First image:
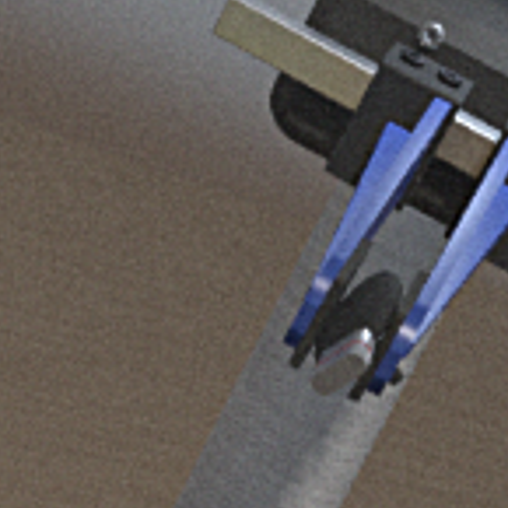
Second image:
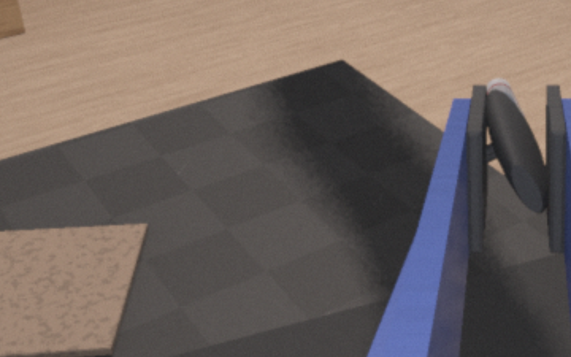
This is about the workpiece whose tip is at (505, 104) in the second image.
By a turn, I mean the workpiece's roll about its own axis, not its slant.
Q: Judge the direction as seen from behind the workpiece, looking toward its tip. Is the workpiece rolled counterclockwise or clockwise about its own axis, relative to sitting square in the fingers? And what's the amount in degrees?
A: 25° counterclockwise

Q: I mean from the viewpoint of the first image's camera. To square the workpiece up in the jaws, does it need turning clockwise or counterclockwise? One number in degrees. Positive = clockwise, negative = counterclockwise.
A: -25

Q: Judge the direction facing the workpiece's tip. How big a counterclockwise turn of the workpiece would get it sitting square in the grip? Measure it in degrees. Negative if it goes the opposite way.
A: 25
